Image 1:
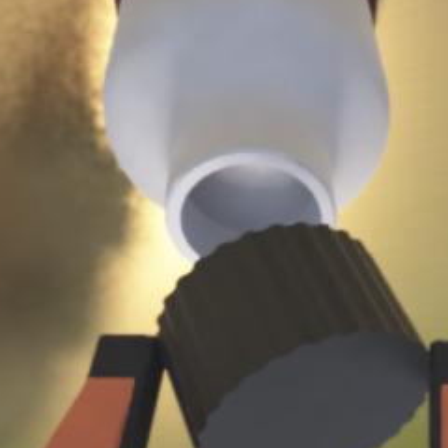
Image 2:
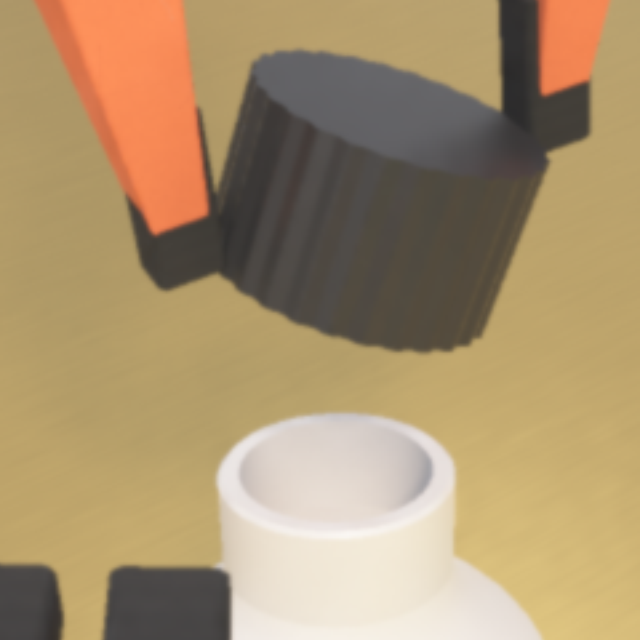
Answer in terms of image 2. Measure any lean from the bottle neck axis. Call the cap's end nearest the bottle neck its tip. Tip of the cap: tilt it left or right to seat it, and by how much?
Right by 18°
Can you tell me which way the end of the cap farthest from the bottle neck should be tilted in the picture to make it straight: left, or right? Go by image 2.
Left
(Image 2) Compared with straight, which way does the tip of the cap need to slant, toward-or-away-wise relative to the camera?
Away from the camera
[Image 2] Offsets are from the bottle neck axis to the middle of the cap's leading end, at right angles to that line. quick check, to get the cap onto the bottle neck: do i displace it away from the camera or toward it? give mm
toward the camera, 3.6 mm
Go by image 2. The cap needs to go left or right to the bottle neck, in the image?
Left
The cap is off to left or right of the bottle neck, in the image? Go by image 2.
Right
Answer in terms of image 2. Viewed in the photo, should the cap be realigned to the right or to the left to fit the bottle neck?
Left
